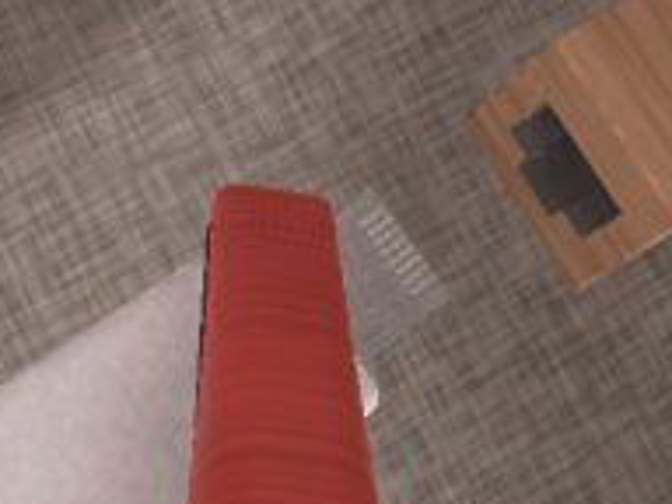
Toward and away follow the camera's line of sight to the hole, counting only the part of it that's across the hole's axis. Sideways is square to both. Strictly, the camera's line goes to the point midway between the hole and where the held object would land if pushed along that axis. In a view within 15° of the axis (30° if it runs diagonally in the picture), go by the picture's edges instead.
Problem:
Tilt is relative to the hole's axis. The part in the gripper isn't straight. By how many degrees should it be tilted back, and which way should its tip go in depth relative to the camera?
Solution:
10°, tip toward the camera

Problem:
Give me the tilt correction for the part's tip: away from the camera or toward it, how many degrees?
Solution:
Toward the camera, 10°

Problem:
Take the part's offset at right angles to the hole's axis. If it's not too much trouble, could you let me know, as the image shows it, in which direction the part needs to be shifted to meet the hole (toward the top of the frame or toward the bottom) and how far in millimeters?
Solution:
Toward the bottom of the frame, 1.6 mm

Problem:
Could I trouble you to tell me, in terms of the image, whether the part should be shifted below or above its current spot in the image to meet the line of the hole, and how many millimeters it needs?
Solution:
Below, 1.6 mm

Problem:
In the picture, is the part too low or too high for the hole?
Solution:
It's too high in the picture.
